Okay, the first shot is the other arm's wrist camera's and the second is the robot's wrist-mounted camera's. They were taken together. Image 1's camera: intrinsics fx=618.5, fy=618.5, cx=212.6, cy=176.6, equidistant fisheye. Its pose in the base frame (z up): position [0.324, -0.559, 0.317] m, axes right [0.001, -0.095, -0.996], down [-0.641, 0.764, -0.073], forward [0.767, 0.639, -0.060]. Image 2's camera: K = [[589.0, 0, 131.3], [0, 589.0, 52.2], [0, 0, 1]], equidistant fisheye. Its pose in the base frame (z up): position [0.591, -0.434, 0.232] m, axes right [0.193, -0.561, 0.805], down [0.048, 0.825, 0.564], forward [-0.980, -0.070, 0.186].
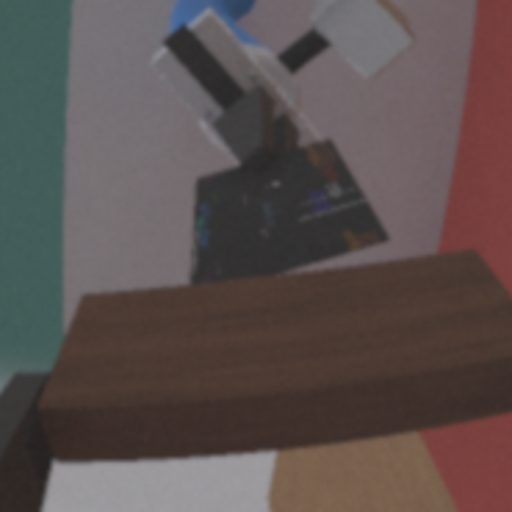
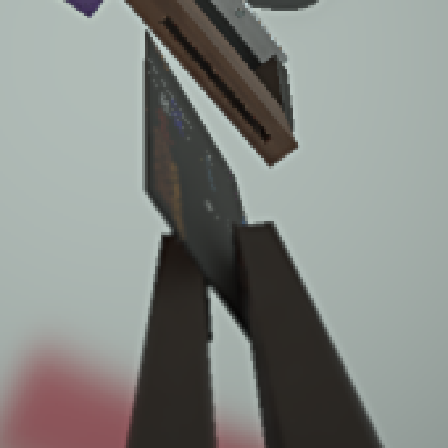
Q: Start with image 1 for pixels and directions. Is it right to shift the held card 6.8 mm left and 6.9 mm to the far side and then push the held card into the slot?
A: Not yet. That move goes the wrong way. Roll the held card 10.3 degrees counterclockwise, as seen from its rear end. Shift the held card 6.8 mm left and 6.9 mm to the near side. Then push it straight in.

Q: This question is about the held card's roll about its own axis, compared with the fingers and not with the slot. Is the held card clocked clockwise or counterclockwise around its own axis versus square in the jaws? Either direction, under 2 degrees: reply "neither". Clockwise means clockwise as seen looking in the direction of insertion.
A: Counterclockwise
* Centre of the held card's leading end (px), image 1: (289, 269)
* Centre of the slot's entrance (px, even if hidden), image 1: (264, 299)
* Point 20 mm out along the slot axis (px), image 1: (260, 257)
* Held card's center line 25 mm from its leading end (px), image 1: (279, 227)
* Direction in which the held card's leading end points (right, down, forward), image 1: [0.00, 0.36, -0.93]
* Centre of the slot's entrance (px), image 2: (218, 82)
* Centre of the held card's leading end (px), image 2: (192, 107)
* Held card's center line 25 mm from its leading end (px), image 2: (199, 145)
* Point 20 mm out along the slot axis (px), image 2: (223, 106)
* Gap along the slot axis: 24.0 mm
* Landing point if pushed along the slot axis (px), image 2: (189, 79)
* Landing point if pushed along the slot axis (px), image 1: (299, 320)
